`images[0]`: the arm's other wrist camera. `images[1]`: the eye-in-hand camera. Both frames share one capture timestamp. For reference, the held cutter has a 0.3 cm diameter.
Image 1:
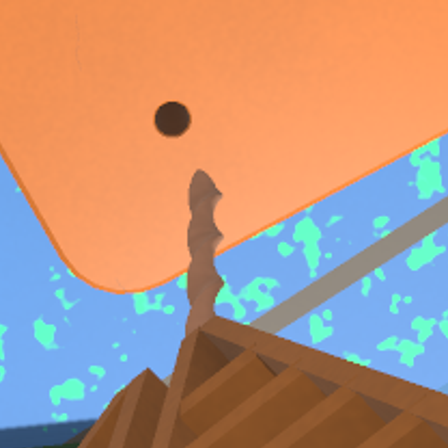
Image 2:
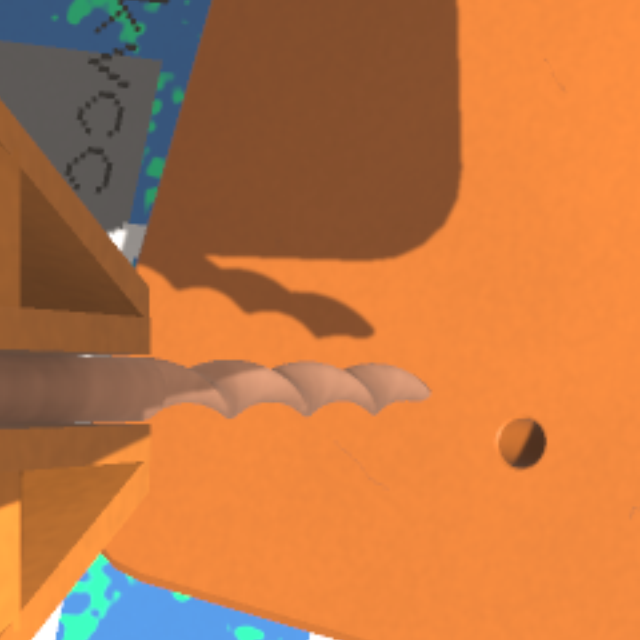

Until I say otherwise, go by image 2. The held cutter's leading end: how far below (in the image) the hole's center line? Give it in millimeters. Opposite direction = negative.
-2

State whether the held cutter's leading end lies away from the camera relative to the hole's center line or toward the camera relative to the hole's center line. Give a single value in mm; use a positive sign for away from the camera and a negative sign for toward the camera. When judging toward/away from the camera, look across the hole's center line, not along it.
-1

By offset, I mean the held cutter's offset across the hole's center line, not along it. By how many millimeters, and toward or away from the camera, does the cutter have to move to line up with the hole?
1 mm away from the camera.

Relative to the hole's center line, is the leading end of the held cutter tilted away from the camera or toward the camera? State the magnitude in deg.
Away, 3°

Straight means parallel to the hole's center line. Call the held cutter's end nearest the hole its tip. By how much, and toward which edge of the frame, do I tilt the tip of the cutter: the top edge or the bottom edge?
6° toward the bottom edge

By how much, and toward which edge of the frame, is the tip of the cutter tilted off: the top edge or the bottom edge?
6° toward the top edge
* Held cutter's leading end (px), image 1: (205, 183)
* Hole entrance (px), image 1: (172, 119)
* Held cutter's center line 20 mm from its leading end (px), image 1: (205, 298)
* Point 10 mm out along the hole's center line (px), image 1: (176, 151)
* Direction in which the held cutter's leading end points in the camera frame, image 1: [0.00, -0.24, 0.97]
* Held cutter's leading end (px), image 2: (408, 389)
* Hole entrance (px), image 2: (520, 442)
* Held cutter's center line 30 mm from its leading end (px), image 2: (102, 389)
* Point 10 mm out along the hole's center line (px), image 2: (452, 428)
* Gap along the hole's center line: 19 mm
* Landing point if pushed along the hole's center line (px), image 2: (541, 420)
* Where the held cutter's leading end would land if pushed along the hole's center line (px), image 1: (193, 119)

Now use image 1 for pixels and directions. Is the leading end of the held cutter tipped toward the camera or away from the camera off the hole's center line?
Toward

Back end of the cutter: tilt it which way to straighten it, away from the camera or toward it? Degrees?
Toward the camera, 5°

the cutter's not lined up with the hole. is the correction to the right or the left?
to the left

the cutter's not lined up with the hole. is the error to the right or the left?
to the right
